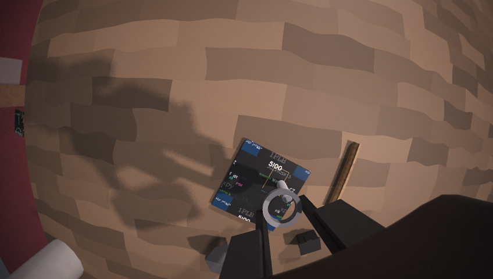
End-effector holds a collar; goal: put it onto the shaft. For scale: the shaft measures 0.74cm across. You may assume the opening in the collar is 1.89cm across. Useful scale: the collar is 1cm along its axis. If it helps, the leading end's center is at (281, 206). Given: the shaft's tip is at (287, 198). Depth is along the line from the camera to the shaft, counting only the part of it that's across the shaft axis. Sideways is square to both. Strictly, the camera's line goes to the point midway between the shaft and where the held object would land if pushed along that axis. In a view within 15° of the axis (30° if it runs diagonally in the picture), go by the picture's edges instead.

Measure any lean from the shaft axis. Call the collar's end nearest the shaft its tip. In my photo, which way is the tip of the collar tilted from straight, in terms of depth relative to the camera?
Away from the camera

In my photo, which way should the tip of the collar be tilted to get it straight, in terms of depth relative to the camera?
Toward the camera

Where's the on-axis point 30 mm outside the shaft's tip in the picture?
(297, 220)

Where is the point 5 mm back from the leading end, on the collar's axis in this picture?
(281, 207)

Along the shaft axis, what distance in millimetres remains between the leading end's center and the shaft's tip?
6 mm

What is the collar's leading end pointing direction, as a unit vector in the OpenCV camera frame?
[0.06, 0.15, 0.99]

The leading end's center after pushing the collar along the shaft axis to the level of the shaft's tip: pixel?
(279, 202)

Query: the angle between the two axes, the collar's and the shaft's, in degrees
18°
